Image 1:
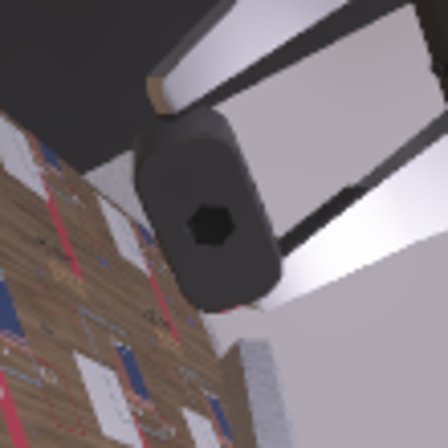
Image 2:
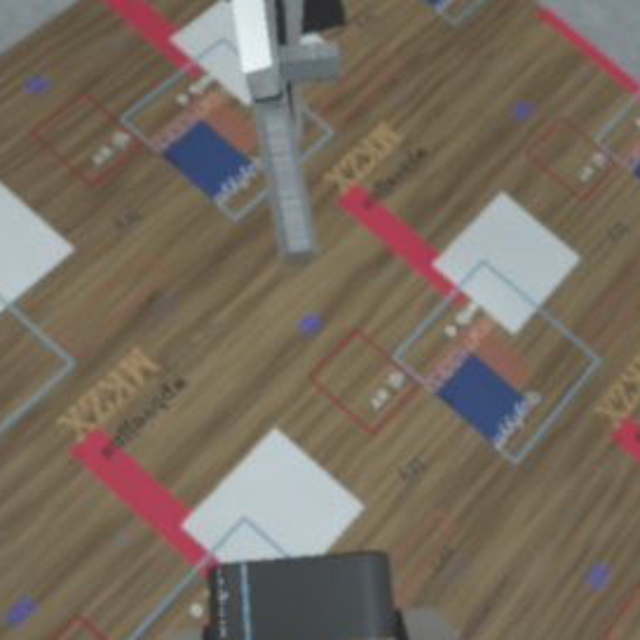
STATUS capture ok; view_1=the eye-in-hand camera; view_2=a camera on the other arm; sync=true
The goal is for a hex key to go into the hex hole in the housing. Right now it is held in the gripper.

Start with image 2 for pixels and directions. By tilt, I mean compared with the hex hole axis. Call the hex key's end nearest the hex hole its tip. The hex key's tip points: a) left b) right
b
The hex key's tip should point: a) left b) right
a
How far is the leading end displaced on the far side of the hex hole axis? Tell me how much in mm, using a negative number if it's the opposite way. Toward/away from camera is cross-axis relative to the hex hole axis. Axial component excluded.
-2.5
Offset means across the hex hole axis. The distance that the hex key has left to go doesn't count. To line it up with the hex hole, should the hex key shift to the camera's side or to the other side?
the other side
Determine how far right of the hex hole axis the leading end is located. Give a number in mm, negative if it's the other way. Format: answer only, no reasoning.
+5.1
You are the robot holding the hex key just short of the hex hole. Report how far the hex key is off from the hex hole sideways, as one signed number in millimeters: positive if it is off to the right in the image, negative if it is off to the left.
+5.1 mm
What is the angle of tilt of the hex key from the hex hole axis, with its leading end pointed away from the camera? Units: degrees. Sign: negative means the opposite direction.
-1
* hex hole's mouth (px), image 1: (211,225)
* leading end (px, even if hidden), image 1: (248,359)
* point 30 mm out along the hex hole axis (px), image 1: (225,295)
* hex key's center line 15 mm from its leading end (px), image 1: (261,425)
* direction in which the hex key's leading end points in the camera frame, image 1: [-0.16, -0.47, 0.87]
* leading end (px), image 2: (299,258)
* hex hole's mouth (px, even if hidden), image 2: (299,560)
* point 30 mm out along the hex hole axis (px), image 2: (287,412)
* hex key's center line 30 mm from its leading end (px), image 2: (276,136)
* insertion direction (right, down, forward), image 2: [0.09, 0.97, -0.21]
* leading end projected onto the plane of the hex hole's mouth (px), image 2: (324,556)
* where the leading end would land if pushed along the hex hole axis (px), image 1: (214,196)
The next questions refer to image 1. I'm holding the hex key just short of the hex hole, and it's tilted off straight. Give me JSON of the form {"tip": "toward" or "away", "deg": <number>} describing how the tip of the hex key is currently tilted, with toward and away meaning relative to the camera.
{"tip": "toward", "deg": 6}
